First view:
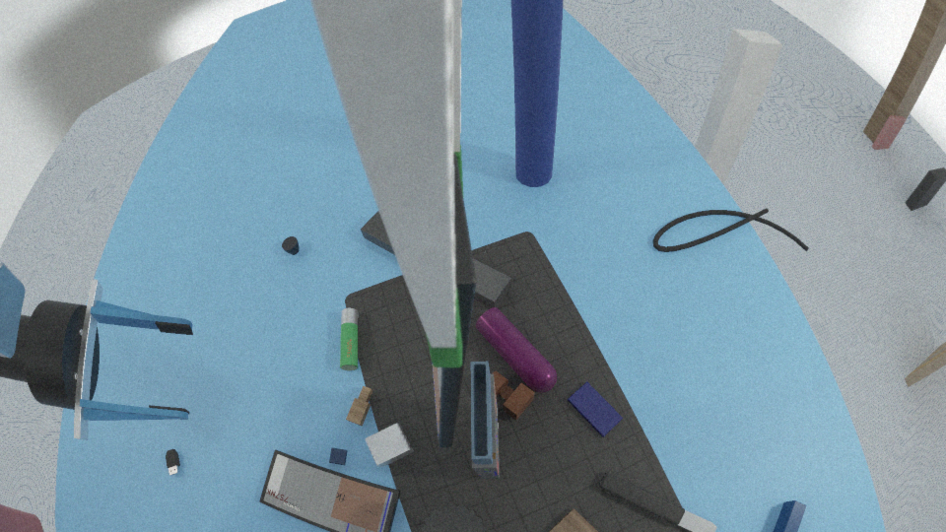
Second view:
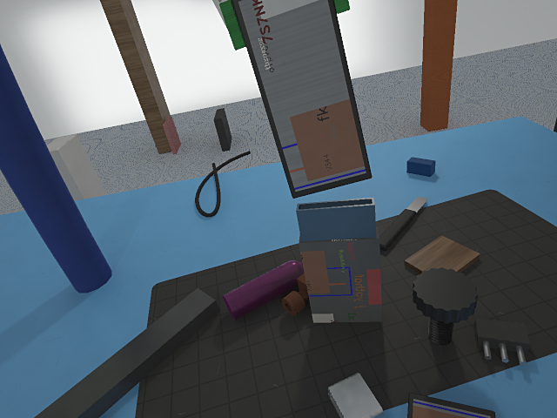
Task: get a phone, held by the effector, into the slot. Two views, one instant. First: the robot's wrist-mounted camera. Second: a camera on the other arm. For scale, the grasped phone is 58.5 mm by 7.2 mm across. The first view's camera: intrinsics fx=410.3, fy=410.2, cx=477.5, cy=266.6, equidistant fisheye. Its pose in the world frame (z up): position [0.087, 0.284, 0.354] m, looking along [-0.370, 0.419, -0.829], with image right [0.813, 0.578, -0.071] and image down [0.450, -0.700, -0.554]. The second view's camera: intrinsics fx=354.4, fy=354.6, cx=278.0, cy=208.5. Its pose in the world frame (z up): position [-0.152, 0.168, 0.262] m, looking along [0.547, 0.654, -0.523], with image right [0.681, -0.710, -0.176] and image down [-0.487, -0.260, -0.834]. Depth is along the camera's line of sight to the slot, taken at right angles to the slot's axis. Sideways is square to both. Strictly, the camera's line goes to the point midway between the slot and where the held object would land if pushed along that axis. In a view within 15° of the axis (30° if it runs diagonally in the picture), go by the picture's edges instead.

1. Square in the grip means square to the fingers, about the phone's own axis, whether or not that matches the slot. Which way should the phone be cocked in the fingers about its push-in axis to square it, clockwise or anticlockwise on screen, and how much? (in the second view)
clockwise, 6°
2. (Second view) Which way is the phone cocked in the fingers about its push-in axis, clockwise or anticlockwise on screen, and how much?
anticlockwise, 6°
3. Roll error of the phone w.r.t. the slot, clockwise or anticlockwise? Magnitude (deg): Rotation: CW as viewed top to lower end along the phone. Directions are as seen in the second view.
anticlockwise, 6°
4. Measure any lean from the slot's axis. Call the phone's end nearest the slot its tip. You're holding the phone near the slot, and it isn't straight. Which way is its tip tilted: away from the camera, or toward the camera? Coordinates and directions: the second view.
toward
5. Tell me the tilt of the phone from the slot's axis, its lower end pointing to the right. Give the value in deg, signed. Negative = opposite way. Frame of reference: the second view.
8
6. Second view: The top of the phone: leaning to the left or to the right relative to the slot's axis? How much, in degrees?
left, 8°
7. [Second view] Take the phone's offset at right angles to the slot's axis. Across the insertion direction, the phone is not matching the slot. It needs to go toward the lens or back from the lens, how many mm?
Back from the lens, 19.9 mm.
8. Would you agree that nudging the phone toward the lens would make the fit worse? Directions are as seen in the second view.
Yes
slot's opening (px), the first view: (480, 408)
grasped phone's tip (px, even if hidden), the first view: (441, 398)
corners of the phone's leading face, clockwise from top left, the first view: (432, 354), (441, 354), (450, 446), (440, 447)
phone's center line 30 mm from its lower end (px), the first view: (442, 374)
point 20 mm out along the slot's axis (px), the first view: (477, 400)
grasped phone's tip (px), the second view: (331, 187)
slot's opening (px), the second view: (334, 204)
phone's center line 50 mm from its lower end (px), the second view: (313, 119)
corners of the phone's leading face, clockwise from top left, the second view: (293, 196), (369, 176), (371, 178), (293, 198)
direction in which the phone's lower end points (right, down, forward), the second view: [0.29, 0.89, 0.34]
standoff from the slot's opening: 0.0271 m
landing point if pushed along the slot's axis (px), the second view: (334, 218)
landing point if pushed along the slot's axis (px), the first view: (447, 409)
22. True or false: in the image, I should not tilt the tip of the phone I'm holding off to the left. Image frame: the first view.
True
